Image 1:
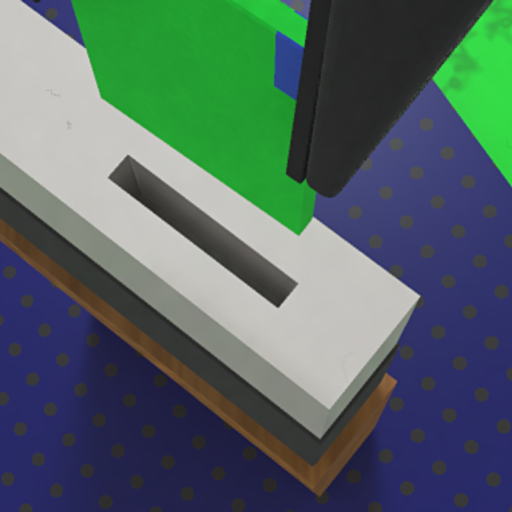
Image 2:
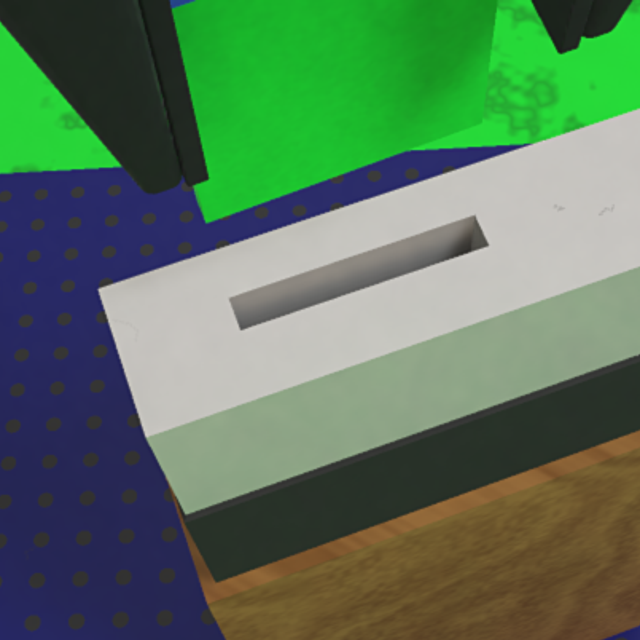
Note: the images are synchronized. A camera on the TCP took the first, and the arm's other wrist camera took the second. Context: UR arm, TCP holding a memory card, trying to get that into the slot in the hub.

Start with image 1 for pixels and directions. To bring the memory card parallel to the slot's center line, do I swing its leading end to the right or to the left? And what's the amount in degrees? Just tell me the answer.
right, 1.1°
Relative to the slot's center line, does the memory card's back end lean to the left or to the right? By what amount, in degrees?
right, 1.1°
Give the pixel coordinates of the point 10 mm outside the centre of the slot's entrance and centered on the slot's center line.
[194, 197]
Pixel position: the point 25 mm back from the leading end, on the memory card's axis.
[187, 11]
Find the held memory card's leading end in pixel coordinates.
[204, 158]
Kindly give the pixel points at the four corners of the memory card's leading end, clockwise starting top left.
[114, 83], [312, 220], [298, 237], [101, 98]
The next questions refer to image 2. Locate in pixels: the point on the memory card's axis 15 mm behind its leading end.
[334, 45]
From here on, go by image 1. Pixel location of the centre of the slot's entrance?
[201, 229]
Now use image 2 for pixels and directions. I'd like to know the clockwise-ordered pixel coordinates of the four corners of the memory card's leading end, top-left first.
[197, 203], [471, 104], [481, 124], [206, 224]
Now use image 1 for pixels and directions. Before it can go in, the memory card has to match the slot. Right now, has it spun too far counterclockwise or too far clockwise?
counterclockwise
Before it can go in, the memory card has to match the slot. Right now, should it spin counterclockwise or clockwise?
clockwise
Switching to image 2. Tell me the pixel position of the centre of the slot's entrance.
[359, 271]
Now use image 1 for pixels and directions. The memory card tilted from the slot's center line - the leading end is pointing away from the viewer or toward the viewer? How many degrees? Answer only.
toward, 0.9°
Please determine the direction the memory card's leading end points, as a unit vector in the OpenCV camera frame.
[0.04, 0.24, 0.97]
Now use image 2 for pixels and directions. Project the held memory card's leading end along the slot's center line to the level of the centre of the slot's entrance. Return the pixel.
[349, 285]
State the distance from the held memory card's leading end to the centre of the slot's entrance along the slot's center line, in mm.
20.5 mm
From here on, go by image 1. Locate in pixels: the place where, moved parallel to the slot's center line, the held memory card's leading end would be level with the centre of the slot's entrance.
[216, 230]
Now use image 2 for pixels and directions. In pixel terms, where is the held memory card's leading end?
[341, 163]
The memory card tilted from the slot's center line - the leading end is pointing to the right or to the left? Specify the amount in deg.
left, 0.4°
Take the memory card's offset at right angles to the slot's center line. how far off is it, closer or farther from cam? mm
closer, 1.4 mm
